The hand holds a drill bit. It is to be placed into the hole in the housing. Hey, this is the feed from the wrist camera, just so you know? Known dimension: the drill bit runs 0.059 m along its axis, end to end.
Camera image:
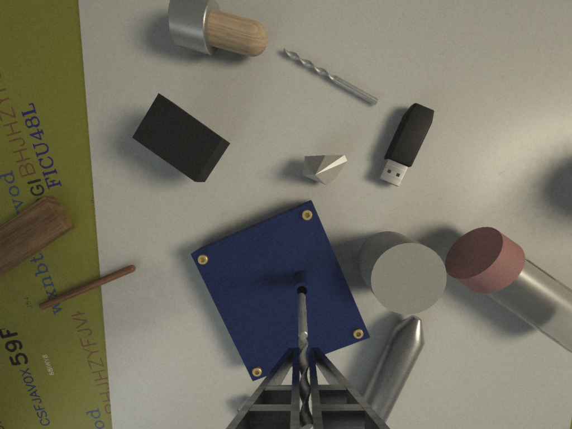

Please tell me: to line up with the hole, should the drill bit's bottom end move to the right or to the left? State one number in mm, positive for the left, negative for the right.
-0.2
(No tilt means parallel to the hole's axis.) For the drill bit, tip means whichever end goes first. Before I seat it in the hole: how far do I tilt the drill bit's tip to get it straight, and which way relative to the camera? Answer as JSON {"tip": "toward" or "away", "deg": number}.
{"tip": "away", "deg": 7.9}
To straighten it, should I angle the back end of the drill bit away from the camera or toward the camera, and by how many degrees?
Toward the camera, 7.9 degrees
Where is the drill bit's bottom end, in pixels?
(301, 295)
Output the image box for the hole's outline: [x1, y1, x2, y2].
[296, 286, 307, 296]
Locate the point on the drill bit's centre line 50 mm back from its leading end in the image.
(305, 393)
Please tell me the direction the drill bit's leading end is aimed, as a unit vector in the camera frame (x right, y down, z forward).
[0.04, -0.26, 0.97]
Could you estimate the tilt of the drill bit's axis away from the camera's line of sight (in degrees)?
32.4 degrees
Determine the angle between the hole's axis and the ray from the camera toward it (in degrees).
23.5 degrees
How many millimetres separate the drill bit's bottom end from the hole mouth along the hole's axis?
5.1 mm
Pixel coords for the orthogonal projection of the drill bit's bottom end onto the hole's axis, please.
(302, 295)
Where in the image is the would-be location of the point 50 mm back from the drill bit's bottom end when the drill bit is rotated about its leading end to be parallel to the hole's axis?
(304, 372)
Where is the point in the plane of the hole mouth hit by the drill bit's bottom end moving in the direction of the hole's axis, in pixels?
(301, 291)
